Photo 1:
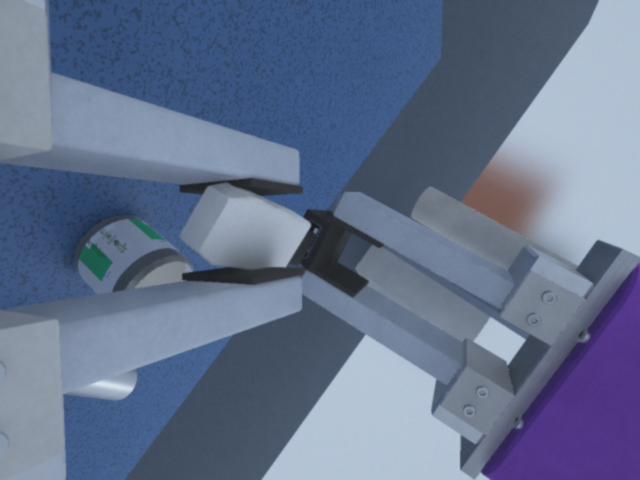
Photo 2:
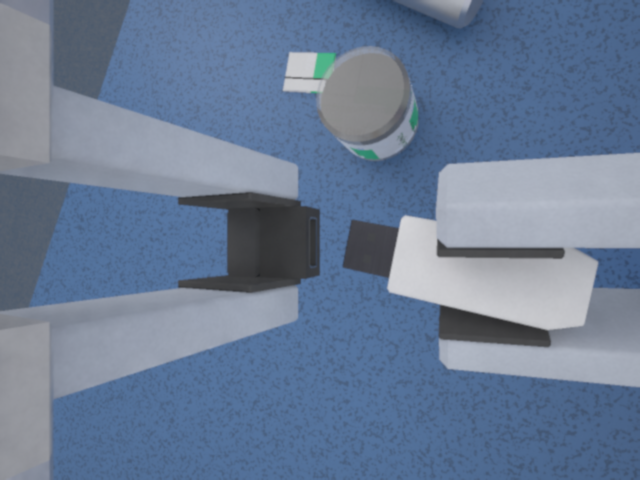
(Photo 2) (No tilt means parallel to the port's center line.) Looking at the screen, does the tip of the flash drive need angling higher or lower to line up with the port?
Lower
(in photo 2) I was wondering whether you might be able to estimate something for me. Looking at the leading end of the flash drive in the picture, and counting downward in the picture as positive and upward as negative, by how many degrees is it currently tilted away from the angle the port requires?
-11.2°
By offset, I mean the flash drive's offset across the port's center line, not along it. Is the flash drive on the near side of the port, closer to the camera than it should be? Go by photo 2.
Yes
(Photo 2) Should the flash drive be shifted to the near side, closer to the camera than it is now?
No
